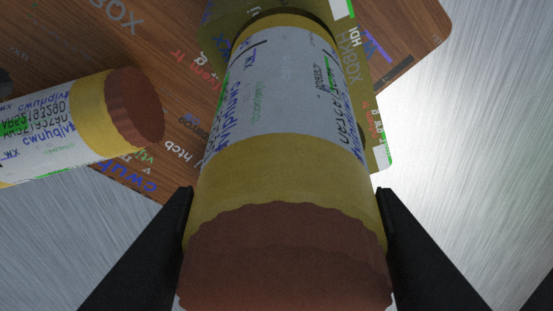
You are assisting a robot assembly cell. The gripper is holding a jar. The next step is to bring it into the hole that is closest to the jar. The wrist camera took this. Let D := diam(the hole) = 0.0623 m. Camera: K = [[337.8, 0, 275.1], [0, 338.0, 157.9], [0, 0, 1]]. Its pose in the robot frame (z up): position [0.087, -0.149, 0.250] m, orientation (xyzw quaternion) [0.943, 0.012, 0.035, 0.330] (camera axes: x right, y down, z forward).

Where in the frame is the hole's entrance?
[283, 64]
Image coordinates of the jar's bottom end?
[284, 67]
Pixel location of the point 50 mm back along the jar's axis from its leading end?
[284, 121]
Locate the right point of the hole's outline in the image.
[338, 53]
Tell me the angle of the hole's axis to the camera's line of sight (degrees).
24°
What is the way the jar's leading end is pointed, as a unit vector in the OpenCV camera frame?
[0.02, -0.68, 0.74]
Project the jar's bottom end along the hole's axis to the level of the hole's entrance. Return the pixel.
[283, 64]
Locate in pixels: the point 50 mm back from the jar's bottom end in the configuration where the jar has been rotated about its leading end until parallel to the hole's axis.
[293, 114]
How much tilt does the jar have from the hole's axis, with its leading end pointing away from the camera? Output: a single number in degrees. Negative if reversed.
-3
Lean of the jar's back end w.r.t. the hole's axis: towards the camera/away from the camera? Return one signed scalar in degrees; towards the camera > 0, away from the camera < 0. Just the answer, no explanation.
-3
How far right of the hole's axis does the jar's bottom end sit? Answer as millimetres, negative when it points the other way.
0
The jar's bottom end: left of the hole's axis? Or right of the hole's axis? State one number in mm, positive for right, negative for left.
0
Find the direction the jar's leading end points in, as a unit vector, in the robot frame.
[0.08, 0.07, -0.99]
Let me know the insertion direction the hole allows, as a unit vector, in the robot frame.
[0.00, 0.00, -1.00]
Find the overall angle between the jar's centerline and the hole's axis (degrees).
6°
